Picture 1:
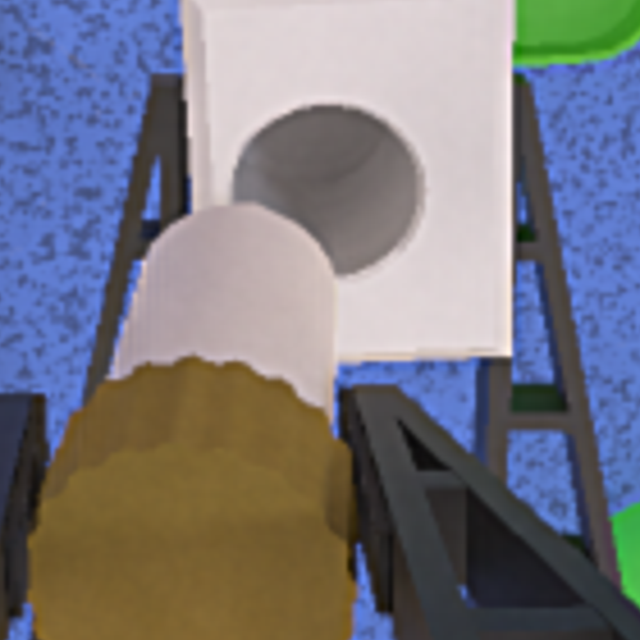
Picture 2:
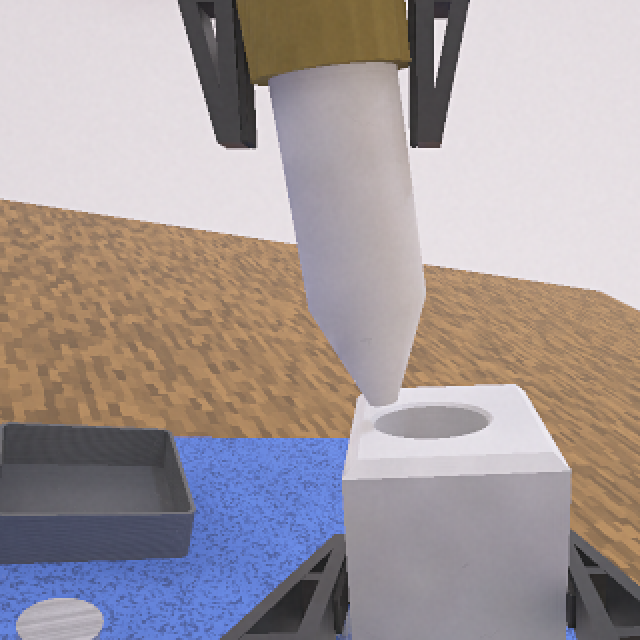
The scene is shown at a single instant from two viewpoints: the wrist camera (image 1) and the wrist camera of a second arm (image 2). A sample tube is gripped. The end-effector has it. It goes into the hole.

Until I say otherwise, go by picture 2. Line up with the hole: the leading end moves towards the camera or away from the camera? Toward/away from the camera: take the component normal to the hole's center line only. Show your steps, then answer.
Picture 2: leading end at (383, 402), hole at (431, 418)
Picture 1: leading end at (249, 223), hole at (324, 195)
Let g be the gap along the axis, d the offset away from picture 2's camera, and s the offset to the right in picture 2
s ≈ -8.5 mm
In picture 2 it looks 3.2 mm out along the axis: 0.95 g + 0.3 d + 0.01 s = 3.2
In picture 1 it looks 1.5 mm out along the axis: 0.38 g - 0.92 d + 0.13 s = 1.5
Solving: g = 3.8 mm, d = -1.2 mm
Answer: away
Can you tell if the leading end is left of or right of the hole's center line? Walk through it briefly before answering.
Leading end at (383, 402), hole at (431, 418)
Gap along the axis ≈ 3.9 mm
Pushed straight in, it lands at (384, 422)
Its miss has a component of 47.2 px left
Scale that way ≈ 5.54 px/mm
Offset = 47.2 / 5.54 = 8.5 mm
Answer: left
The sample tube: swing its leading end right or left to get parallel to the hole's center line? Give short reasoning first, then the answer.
Leading end at (383, 402)
50 mm back along its center line: (336, 100)
If it were straight, that would be at (369, 99)
The difference has a component of 32.3 px left
At about 6.36 px/mm, that's 32.3 / 6.36 = 5.1 mm
Its tail end leans asin(5.1 / 50) = 6° that way, so its leading end points right
Answer: left
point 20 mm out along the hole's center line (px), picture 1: (339, 269)
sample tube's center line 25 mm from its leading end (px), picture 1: (231, 328)
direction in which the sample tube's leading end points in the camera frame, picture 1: [0.15, -0.36, 0.92]
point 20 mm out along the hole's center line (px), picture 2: (428, 309)
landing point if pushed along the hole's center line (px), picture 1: (248, 210)
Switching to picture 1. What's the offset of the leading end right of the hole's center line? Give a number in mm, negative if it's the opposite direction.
-8.6
